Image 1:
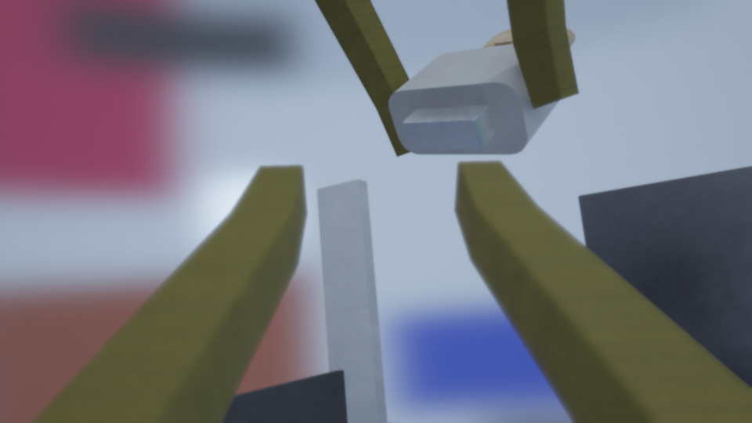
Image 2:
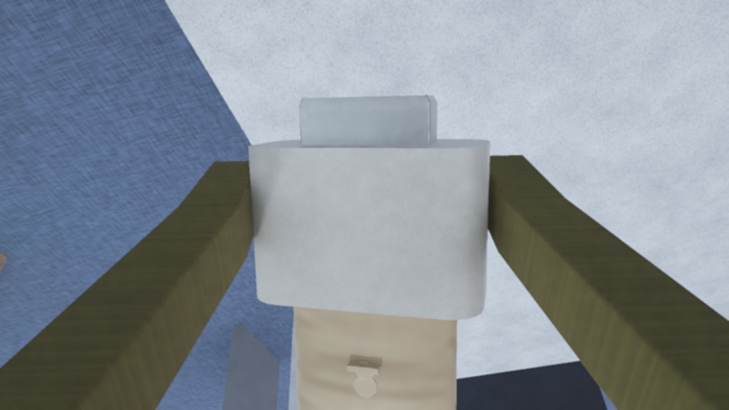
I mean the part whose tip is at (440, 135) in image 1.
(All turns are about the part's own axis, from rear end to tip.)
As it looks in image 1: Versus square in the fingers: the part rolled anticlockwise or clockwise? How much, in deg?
16 deg clockwise
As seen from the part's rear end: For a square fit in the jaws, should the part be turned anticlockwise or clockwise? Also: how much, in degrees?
16 deg clockwise
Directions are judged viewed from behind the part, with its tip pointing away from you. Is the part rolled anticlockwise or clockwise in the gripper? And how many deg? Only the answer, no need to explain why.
16 deg anticlockwise
